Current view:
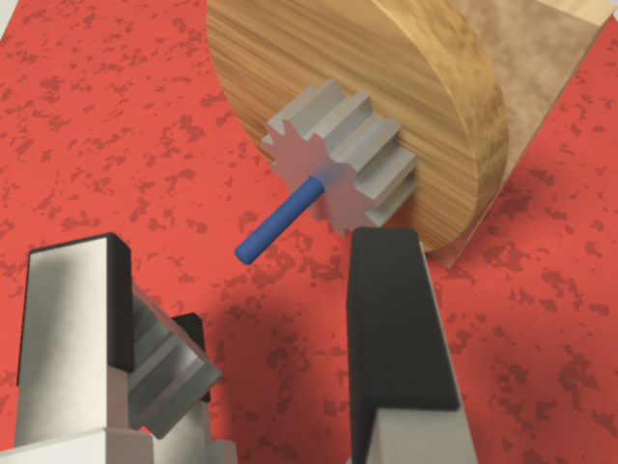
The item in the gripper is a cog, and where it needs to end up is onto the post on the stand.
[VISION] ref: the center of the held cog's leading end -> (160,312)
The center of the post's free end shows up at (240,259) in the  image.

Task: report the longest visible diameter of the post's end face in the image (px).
17 px
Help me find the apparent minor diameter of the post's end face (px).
3 px
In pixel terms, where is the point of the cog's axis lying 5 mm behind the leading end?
(146,325)
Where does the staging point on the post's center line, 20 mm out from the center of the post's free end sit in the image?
(190,307)
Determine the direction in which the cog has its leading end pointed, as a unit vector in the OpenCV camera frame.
[0.67, -0.67, 0.31]
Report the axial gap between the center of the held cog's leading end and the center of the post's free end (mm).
26.7 mm
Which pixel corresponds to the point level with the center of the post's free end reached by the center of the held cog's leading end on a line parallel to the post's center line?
(227,248)
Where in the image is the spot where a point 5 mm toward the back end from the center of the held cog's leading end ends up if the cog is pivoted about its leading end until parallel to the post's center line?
(146,325)
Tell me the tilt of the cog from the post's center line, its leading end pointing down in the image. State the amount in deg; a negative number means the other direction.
1
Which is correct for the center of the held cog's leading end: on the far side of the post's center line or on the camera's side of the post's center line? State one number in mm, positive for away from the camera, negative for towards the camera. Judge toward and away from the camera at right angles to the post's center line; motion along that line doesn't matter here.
2.2
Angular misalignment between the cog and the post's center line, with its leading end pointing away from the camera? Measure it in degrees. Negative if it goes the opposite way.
-1
